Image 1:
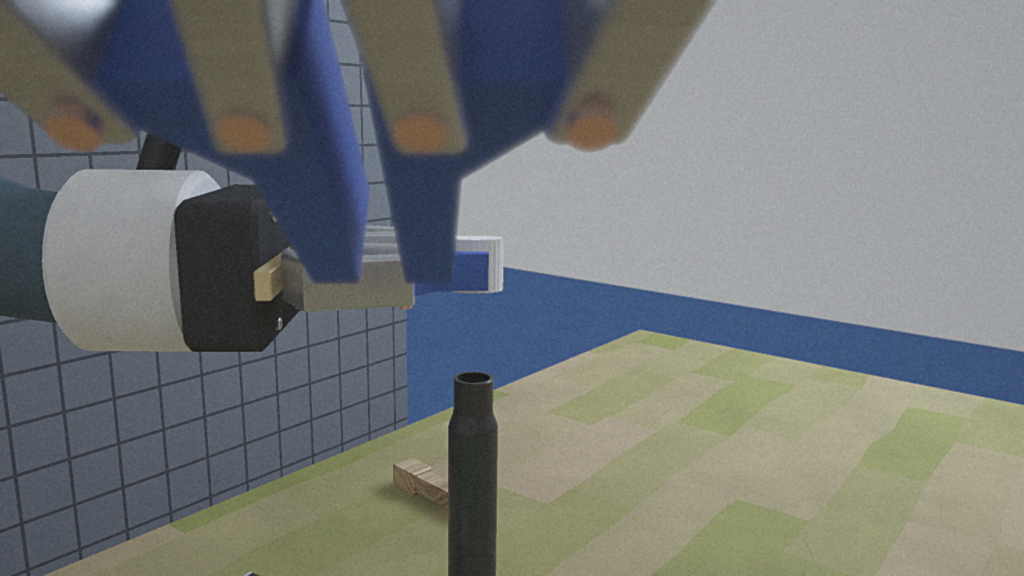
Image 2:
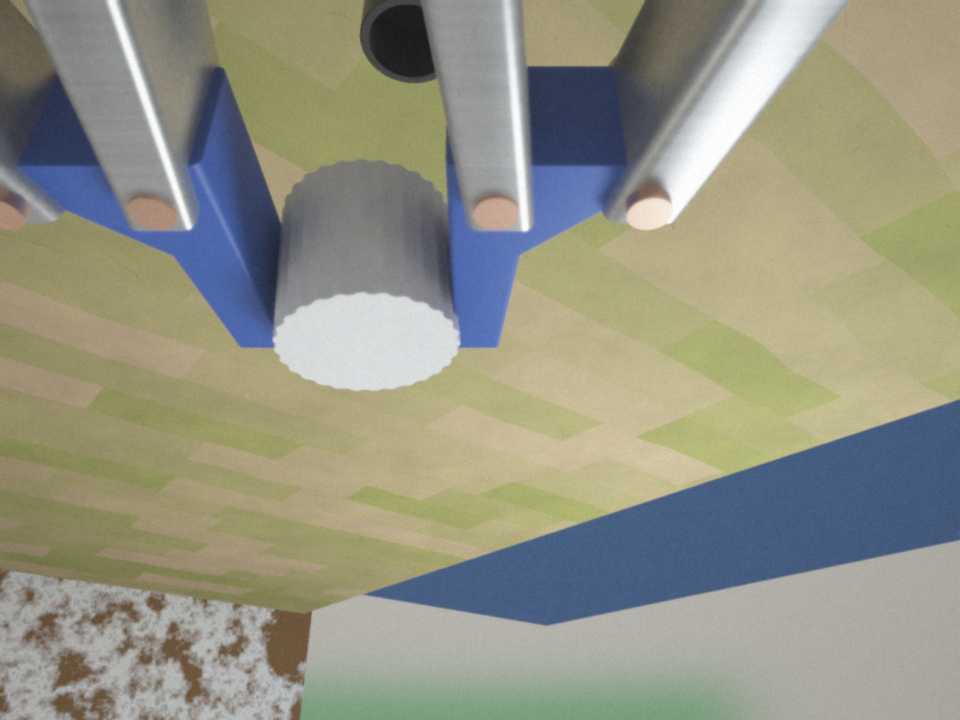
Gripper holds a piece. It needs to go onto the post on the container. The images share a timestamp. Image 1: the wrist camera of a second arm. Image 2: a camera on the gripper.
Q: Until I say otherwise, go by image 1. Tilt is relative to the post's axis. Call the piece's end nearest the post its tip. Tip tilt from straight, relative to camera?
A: 5° toward the camera.
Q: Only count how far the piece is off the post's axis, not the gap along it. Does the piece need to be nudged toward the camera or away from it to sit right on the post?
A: Away from it
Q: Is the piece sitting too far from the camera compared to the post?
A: No
